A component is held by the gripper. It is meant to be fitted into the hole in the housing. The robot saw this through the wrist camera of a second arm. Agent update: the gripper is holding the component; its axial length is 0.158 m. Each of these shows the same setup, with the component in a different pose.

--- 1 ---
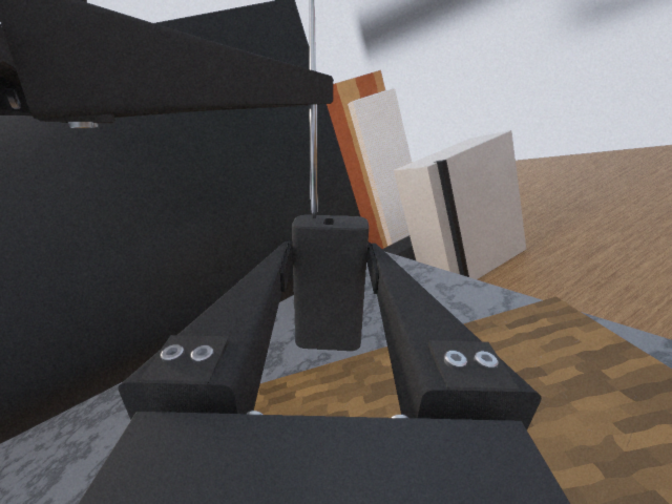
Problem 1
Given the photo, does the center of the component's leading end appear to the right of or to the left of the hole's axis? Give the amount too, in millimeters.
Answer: 8.5 mm left
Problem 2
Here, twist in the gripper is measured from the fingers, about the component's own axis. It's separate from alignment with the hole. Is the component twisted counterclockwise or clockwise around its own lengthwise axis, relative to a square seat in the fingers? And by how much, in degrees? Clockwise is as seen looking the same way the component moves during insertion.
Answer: 27° clockwise
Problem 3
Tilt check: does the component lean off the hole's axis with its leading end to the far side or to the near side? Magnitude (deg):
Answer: 0°
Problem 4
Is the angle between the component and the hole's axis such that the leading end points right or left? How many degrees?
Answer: 0°

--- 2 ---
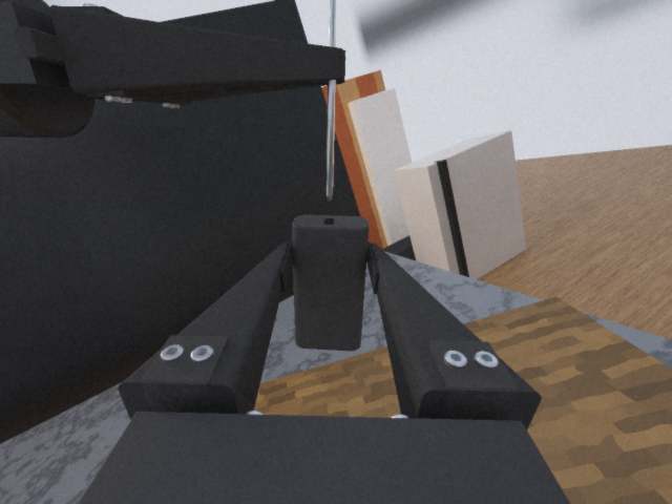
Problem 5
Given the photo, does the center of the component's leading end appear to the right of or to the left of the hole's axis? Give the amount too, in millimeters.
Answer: 0.0 mm
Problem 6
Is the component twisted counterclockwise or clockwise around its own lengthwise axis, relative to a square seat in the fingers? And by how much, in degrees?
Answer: 0°
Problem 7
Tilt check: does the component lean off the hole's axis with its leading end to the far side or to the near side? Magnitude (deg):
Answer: 0°
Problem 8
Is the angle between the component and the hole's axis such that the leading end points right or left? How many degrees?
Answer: 0°

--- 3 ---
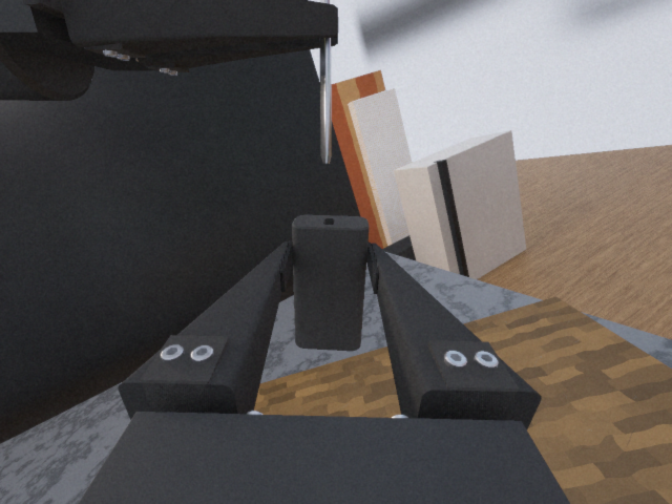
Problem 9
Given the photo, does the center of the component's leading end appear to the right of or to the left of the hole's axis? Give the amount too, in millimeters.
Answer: 2.1 mm left
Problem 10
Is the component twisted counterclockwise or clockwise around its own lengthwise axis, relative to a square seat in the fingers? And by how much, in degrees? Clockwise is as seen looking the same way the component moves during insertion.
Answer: 22° counterclockwise
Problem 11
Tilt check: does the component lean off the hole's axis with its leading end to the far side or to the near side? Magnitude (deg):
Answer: 7° to the near side
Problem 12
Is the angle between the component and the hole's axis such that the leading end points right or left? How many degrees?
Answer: 1° right

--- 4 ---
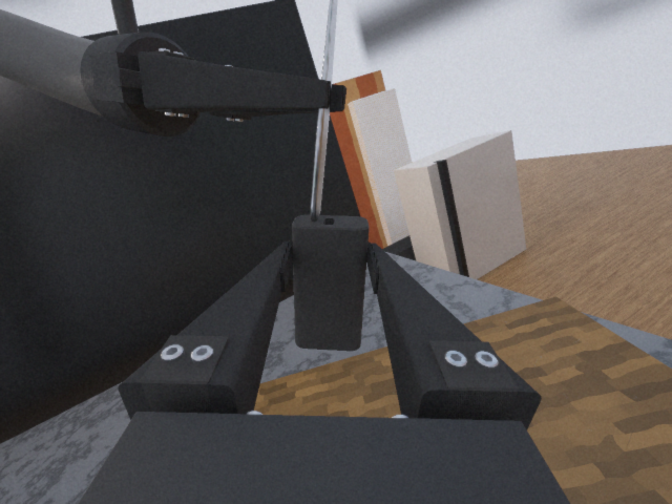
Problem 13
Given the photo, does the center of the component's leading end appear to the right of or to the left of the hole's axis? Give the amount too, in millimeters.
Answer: 8.1 mm left
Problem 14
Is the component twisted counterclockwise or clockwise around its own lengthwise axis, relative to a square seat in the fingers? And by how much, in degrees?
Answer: 17° counterclockwise
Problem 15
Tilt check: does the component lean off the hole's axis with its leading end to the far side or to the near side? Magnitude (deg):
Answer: 0°
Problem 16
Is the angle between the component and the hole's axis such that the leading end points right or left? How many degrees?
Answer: 5° left

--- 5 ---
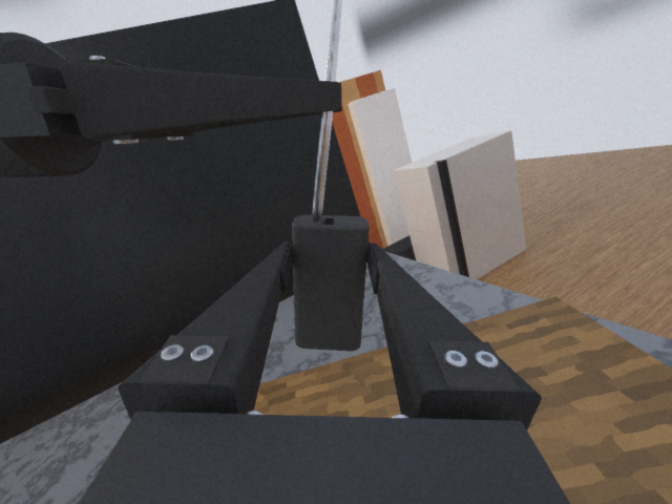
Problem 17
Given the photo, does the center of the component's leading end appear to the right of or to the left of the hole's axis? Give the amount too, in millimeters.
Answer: 7.1 mm left
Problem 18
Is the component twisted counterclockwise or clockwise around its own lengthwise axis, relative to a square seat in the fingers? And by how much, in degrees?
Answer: 15° clockwise
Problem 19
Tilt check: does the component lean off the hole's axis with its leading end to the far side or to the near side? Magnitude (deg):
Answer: 0°
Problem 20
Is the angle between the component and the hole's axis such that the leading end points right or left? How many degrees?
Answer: 5° left

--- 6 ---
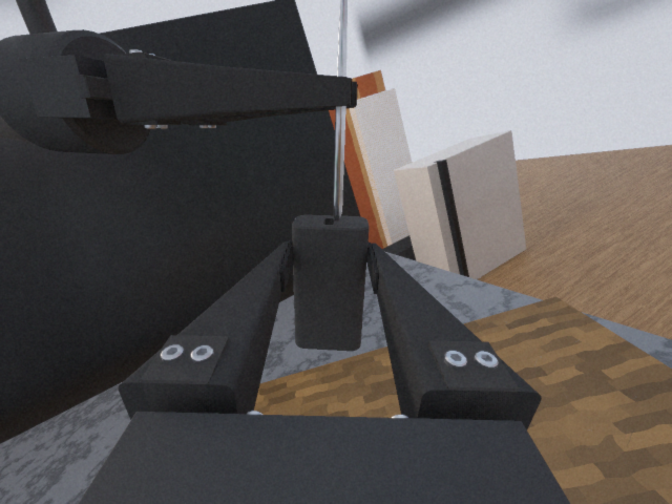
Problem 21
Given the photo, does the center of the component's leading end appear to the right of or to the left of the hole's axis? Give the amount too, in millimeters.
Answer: 4.7 mm right
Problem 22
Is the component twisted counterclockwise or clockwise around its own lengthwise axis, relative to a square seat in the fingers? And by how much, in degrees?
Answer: 0°
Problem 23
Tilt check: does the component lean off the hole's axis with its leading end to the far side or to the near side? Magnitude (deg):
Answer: 0°
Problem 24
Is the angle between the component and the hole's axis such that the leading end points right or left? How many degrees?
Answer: 0°

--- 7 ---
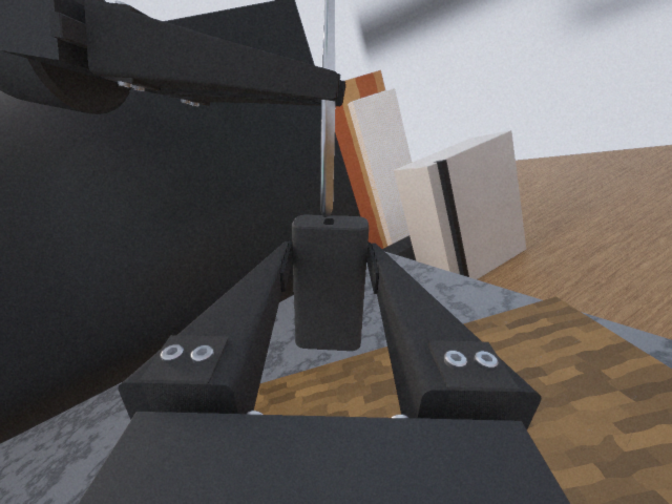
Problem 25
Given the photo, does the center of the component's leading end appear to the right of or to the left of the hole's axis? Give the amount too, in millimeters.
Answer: 1.4 mm left
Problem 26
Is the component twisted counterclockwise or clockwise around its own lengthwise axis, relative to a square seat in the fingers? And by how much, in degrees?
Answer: 17° clockwise
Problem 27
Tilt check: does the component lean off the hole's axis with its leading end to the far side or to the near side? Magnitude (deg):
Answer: 0°
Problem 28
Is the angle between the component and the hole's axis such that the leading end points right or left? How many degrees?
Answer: 0°

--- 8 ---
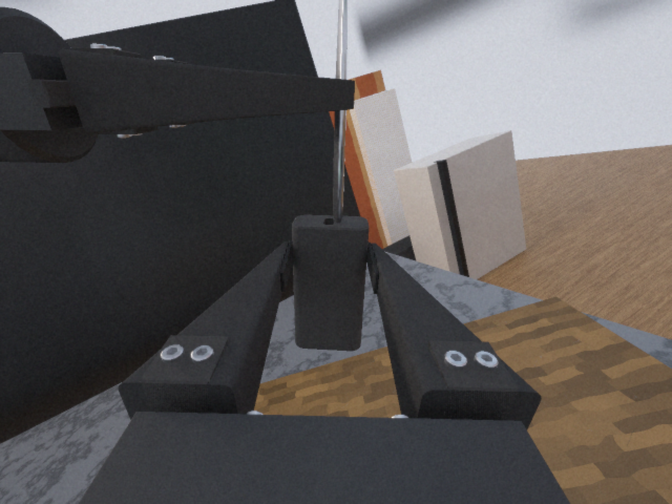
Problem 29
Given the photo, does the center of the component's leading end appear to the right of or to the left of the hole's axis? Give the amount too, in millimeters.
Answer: 4.6 mm right
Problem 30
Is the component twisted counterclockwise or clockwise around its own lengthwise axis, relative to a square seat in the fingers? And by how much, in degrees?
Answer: 19° counterclockwise
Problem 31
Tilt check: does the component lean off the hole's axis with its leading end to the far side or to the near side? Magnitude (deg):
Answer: 5° to the far side
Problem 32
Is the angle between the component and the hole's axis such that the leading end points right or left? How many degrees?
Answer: 0°
